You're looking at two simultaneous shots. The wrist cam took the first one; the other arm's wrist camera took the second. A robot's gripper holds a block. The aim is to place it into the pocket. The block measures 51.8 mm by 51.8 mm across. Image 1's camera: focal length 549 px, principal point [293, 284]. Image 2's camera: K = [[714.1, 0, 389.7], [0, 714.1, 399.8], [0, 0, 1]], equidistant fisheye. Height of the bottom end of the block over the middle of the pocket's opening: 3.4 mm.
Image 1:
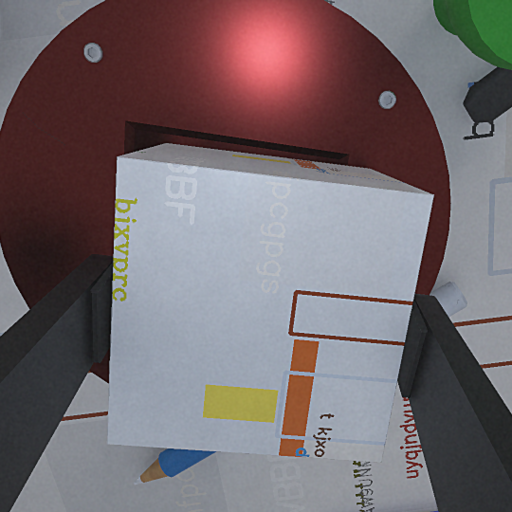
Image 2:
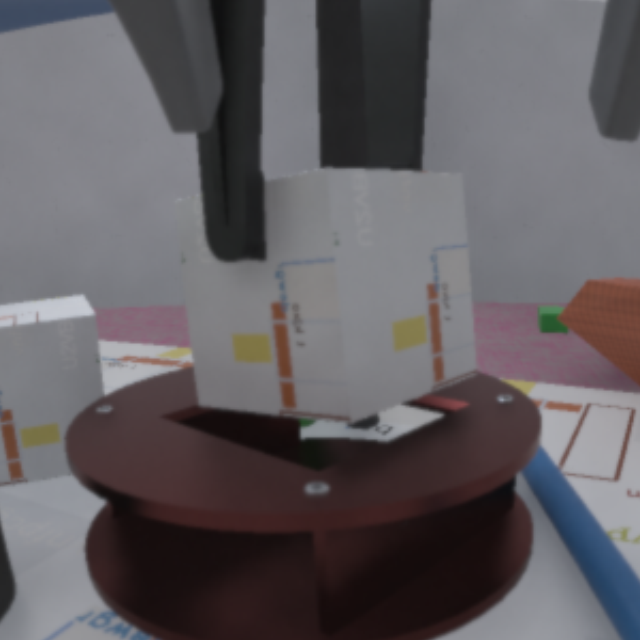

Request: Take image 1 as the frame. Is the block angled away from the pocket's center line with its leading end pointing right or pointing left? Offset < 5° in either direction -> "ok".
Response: ok
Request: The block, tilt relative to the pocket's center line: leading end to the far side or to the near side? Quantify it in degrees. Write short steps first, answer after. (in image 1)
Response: If it were straight, the block would be seen about 20° from end-on
It's seen about 14° from end-on
Its tail end leans 20 - 14 = 6° to the near side, so its leading end points to the far side
=> Far side, 6°
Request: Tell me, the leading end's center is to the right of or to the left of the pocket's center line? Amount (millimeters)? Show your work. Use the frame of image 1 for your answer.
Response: Leading end at [259, 254], pocket at [227, 243]
Gap along the axis ≈ 3.4 mm
Pushed straight in, it lands at [259, 250]
Its miss has a component of 32.1 px right
Scale that way ≈ 3.7 px/mm
Offset = 32.1 / 3.7 = 8.7 mm
=> Right, 8.7 mm
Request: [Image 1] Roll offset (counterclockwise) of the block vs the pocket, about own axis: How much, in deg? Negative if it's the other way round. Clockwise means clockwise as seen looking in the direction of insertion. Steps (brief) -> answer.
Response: Across its leading end, its midline runs from [160, 244] to [353, 264]
Matched to the pocket, that would run from [160, 242] to [353, 266]
So it's rolled about 1° counterclockwise
=> 1
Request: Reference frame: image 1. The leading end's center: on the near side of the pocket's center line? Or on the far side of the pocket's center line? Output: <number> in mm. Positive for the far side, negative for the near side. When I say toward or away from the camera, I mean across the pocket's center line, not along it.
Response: 0.8
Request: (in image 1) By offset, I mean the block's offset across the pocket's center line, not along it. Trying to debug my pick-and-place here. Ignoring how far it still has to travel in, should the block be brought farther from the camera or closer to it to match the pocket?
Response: Closer
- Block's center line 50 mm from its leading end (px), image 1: [262, 320]
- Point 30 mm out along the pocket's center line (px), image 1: [218, 287]
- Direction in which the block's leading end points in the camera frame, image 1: [-0.07, -0.29, 0.96]
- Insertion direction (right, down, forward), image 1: [-0.04, -0.39, 0.92]
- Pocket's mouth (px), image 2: [314, 410]
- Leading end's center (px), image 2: [339, 390]
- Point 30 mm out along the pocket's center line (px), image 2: [310, 291]
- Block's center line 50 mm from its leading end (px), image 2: [320, 195]
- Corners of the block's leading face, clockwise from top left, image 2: [199, 406], [331, 367], [476, 374], [351, 424]
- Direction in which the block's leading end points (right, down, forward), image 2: [0.09, 0.97, 0.22]
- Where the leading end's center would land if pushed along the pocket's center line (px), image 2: [339, 402]
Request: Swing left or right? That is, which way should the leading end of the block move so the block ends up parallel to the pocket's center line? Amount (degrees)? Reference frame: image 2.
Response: Left, 4°
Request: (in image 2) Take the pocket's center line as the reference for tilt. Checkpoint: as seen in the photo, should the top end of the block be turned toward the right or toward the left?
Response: right
